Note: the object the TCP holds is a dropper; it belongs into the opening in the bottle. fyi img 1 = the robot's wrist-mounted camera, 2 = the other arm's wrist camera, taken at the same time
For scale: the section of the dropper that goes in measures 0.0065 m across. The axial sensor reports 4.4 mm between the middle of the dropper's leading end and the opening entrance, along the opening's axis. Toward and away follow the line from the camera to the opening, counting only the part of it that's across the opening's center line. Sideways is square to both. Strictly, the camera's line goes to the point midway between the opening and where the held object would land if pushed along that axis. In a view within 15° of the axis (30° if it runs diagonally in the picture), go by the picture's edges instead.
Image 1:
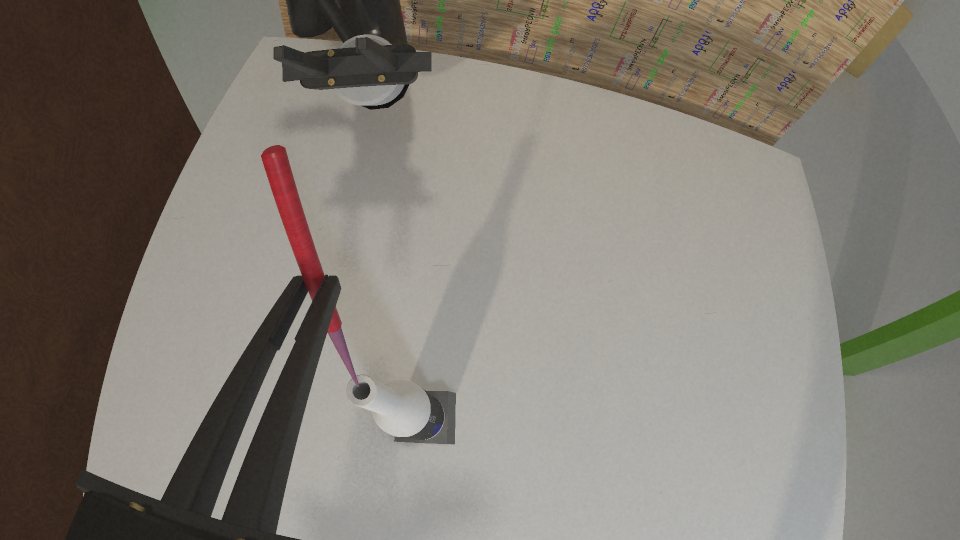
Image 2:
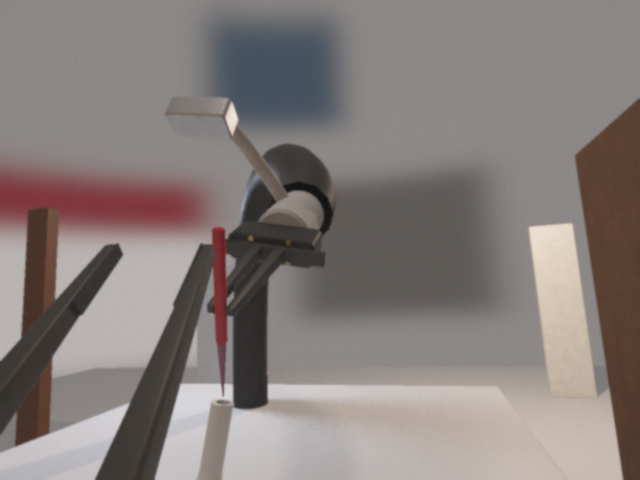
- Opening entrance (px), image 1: [361, 390]
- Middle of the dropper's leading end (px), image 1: [358, 385]
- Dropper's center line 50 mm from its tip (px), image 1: [328, 316]
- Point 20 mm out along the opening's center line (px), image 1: [347, 383]
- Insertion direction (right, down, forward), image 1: [0.04, 0.40, 0.92]
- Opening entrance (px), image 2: [222, 402]
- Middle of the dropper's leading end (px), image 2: [223, 396]
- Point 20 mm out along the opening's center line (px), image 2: [227, 373]
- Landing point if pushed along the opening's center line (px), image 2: [222, 402]
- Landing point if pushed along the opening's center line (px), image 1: [361, 387]
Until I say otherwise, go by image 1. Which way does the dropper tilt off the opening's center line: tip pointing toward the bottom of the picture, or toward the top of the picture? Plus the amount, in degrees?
Down, 23 deg
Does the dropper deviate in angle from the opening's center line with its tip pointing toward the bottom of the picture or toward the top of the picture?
Down
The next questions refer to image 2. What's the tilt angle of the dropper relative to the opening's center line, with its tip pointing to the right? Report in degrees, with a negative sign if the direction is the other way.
9
